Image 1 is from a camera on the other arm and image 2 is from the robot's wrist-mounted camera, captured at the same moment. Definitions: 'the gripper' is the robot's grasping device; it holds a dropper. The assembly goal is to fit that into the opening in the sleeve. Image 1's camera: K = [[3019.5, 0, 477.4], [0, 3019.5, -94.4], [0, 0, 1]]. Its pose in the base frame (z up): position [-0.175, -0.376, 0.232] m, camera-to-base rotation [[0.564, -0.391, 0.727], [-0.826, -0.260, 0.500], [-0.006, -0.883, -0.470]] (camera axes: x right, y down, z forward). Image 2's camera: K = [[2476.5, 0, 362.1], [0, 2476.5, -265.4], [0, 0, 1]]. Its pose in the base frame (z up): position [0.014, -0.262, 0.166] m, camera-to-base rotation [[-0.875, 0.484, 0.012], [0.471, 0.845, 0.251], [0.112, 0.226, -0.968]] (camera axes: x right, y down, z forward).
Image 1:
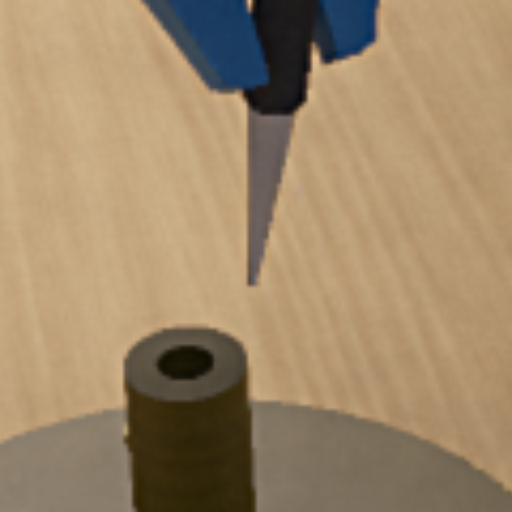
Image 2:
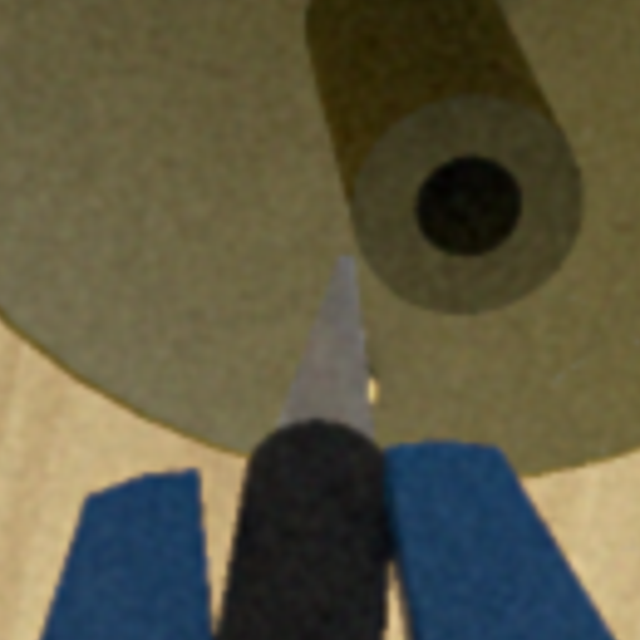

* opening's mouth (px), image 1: x=185, y=362
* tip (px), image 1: x=252, y=283
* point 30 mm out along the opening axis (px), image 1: x=170, y=124
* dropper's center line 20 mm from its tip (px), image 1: x=271, y=118
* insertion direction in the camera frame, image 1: [0.01, 0.88, 0.47]
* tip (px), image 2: x=345, y=264
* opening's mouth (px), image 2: x=468, y=206
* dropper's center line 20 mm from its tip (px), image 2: x=322, y=459
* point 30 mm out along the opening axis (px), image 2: x=570, y=478
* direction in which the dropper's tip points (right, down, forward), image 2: [0.05, -0.24, 0.97]
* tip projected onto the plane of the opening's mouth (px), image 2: x=330, y=202
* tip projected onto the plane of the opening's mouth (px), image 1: x=255, y=345

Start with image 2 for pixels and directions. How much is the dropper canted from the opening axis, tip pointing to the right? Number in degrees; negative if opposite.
9

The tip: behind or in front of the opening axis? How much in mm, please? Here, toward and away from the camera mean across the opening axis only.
in front, 2.8 mm

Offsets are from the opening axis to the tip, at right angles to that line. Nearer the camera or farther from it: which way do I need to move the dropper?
Farther from it.

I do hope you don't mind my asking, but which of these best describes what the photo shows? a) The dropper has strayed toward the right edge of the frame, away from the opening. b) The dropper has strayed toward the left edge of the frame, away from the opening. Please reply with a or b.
b

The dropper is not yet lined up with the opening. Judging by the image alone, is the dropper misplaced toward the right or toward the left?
Toward the left

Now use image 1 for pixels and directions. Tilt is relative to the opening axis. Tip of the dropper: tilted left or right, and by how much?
Left by 8°

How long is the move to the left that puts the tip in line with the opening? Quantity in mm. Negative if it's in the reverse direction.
7.6

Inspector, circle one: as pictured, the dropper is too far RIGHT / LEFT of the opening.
Right
